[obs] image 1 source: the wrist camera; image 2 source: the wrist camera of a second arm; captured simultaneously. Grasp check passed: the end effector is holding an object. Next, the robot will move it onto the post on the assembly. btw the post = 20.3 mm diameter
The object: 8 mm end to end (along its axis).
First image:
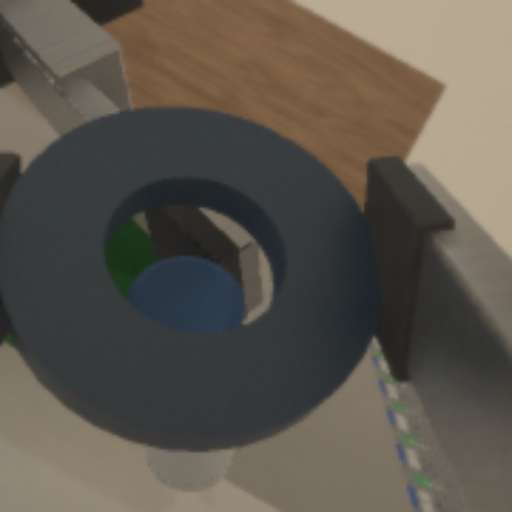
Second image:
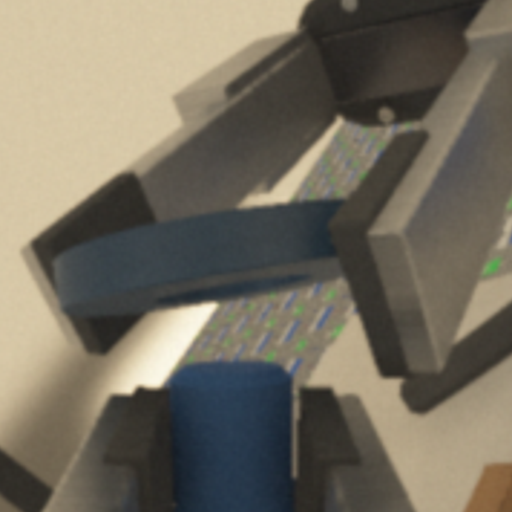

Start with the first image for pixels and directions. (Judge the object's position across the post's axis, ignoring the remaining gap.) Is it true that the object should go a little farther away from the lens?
Yes
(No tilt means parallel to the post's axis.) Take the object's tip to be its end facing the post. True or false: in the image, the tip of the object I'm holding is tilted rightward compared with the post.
False
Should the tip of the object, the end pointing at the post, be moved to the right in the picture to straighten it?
Yes
